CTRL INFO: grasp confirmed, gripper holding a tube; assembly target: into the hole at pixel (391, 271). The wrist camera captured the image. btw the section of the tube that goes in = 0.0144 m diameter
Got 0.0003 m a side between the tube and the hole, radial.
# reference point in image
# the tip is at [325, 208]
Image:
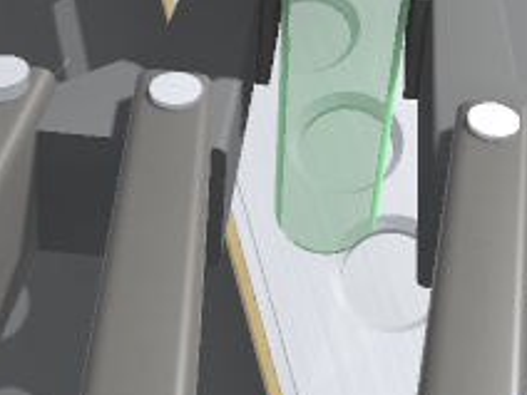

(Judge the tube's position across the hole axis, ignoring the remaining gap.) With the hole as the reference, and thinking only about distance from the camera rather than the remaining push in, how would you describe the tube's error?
Further from the camera than the target
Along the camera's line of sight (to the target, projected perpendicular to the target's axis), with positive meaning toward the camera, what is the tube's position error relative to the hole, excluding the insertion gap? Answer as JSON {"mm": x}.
{"mm": -2.1}
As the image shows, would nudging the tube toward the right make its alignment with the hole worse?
No
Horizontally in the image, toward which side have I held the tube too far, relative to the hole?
The left.
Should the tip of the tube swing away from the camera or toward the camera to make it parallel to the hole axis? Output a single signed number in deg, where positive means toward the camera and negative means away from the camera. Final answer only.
0
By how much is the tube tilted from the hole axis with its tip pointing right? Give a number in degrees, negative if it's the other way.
-4
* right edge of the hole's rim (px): [442, 271]
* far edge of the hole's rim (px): [390, 224]
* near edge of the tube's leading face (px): [325, 252]
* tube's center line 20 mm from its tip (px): [332, 134]
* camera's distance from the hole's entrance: 21.5 cm
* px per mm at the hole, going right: 6.8
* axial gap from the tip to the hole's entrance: 15.7 mm
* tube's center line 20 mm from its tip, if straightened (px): [322, 134]
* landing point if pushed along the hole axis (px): [328, 258]
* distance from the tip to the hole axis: 9.5 mm
